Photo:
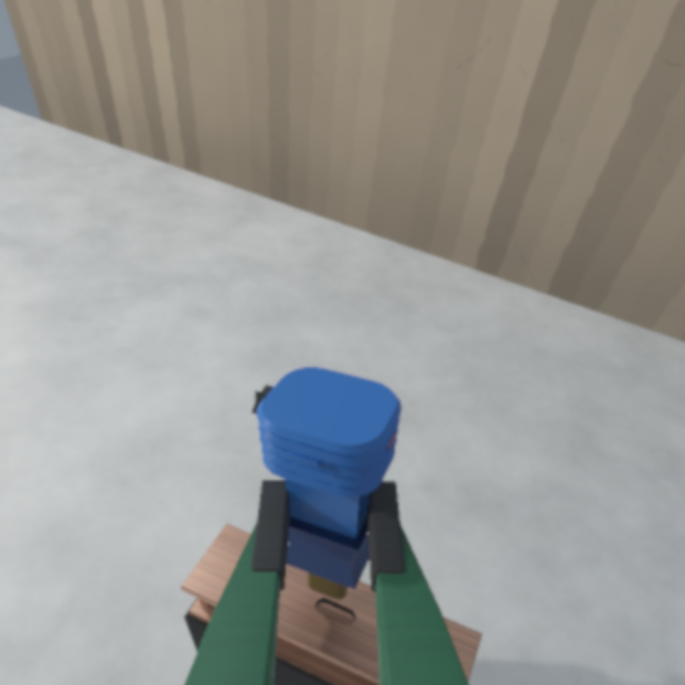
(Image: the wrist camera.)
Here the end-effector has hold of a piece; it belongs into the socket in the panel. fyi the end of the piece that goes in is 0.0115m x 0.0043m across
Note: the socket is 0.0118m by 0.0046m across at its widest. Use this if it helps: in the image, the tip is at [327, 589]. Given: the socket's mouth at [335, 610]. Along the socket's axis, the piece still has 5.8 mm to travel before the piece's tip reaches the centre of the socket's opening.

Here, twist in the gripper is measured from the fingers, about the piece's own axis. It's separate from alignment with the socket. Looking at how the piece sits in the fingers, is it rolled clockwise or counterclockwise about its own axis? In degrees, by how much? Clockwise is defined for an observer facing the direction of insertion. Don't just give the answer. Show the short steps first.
Across its tip, its midline runs from [309, 582] to [345, 595]
Square in the fingers, that would run from [308, 588] to [346, 589]
So it's rolled about 23° clockwise
=> Clockwise, 23°
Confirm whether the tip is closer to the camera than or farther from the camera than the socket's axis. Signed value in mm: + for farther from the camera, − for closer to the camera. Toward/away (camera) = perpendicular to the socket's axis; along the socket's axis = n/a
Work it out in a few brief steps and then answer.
Tip at [327, 589], socket at [335, 610]
Gap along the axis ≈ 5.8 mm
Pushed straight in, it lands at [326, 598]
Its miss has a component of 10.1 px farther from the camera
Scale that way ≈ 3.13 px/mm
Offset = 10.1 / 3.13 = 3.2 mm
=> 3.2
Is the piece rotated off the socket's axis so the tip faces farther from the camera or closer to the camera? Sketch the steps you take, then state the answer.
Tip at [327, 589]
50 mm back along its center line: [328, 458]
If it were straight, that would be at [346, 468]
The difference has a component of 7.6 px farther from the camera
At about 3.72 px/mm, that's 7.6 / 3.72 = 2.0 mm
Its upper end leans asin(2.0 / 50) = 2° that way, so its tip points closer to the camera
=> Closer
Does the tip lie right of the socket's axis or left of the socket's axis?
Left
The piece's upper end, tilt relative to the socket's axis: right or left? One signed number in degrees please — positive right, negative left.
-5
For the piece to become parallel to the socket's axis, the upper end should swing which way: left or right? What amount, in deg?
Right, 5°
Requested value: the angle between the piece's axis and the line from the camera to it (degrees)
31°
